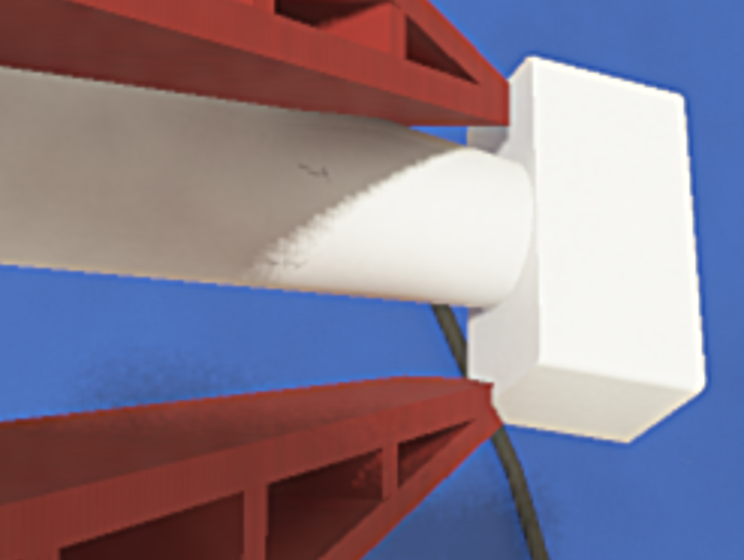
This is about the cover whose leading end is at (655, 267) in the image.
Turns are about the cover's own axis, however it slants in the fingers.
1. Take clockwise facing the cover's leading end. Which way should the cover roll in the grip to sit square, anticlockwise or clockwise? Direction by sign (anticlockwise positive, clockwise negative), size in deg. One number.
+26
